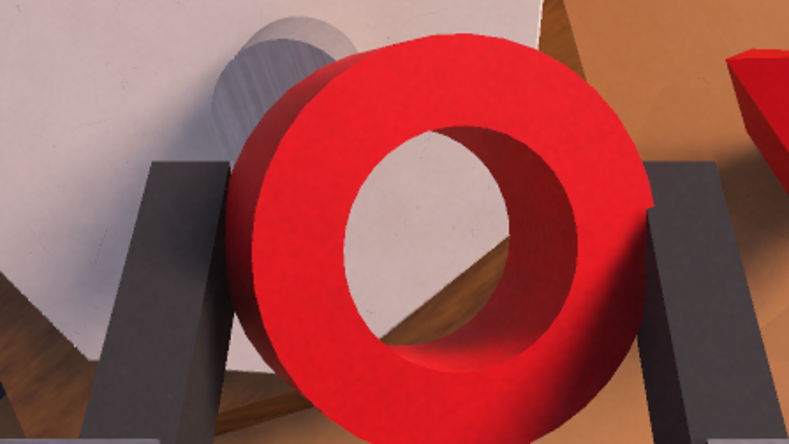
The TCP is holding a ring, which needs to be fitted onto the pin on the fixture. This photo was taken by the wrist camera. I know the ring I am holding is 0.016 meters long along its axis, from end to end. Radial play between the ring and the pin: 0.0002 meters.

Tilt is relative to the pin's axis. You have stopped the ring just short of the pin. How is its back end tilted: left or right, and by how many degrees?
Right, 18°
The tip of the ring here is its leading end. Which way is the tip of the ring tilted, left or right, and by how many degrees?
Left, 18 degrees
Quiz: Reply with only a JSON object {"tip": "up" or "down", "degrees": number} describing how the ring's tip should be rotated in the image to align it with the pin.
{"tip": "up", "degrees": 12}
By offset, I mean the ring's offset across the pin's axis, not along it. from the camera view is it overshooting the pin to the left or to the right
to the right
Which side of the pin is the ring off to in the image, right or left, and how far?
Right, 17.7 mm
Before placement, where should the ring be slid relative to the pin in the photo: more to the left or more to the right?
It should be slid more to the left.
